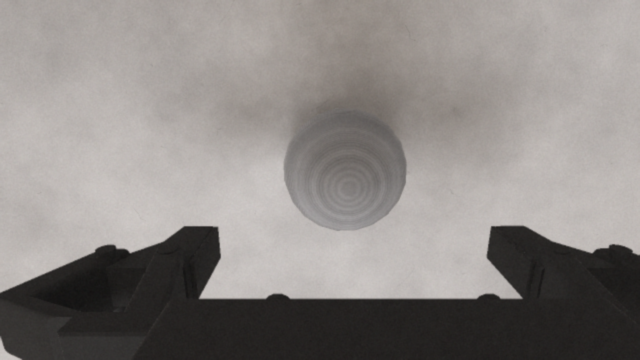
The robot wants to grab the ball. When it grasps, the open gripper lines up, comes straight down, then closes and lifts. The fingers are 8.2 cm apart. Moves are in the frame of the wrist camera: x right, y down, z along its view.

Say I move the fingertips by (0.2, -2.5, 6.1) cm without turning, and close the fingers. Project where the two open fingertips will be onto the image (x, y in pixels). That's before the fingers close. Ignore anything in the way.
(259, 167) and (431, 167)

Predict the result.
It's held firmly, and lifts cleanly.

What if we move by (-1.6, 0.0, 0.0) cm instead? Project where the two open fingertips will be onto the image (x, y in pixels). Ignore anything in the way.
(167, 241) and (435, 241)

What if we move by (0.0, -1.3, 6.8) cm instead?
(258, 191) and (423, 191)

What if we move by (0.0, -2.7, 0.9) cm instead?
(227, 155) and (475, 154)

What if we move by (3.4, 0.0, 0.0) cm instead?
(330, 242) and (598, 241)
